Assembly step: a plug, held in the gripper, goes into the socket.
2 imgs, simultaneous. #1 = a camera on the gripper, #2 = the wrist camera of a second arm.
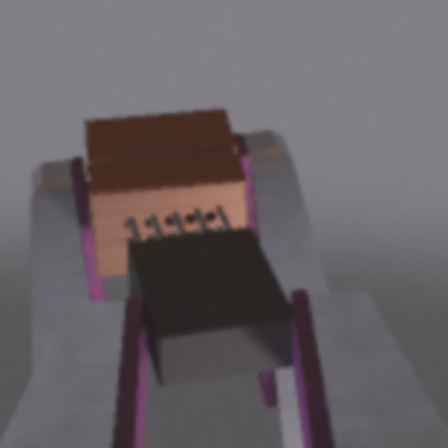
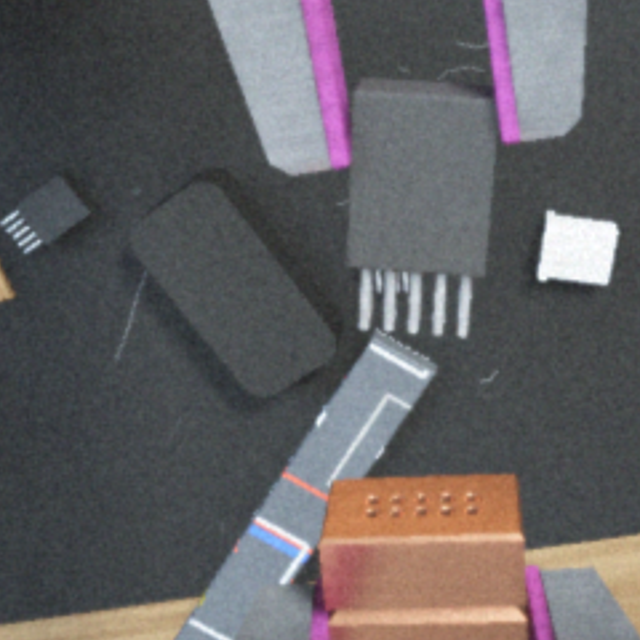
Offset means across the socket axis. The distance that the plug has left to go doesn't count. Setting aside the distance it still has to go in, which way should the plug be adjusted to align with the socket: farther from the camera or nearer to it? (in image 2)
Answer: Nearer
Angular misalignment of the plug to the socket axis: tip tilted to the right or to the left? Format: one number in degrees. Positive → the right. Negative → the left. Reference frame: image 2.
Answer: -6.5
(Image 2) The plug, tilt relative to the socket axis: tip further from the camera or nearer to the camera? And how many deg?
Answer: 1.9° further
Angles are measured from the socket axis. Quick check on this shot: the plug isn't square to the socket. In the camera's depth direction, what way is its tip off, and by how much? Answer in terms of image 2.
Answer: Away from the camera, 1.9°
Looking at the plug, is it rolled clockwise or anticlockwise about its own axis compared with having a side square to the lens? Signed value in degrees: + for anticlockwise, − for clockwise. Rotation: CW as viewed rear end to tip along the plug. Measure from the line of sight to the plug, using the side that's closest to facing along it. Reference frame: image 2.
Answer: -2.0
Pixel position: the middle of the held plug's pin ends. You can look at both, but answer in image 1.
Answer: (175, 224)
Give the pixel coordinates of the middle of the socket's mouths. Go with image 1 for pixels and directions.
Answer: (171, 229)
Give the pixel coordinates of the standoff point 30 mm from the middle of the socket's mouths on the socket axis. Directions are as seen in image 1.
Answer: (194, 368)
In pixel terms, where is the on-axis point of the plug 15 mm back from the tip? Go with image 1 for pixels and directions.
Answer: (205, 296)
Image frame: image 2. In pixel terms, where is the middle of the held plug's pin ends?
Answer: (413, 326)
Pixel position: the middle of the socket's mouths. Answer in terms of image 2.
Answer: (422, 505)
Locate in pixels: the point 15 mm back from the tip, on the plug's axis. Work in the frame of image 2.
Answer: (421, 188)
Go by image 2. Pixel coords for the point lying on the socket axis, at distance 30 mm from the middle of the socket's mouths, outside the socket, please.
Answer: (403, 225)
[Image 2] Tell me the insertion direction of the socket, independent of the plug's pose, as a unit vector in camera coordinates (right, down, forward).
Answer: [0.07, 0.92, 0.38]
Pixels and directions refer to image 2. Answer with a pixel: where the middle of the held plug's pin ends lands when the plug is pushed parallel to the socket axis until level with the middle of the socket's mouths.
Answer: (422, 459)
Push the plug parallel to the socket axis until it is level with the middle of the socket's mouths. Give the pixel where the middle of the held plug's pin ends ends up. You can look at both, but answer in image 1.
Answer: (164, 162)
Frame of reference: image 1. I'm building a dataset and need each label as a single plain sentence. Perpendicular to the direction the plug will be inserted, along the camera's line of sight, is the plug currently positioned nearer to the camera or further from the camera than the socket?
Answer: It is positioned nearer to the camera.
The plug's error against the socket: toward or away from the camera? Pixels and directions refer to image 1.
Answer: Toward
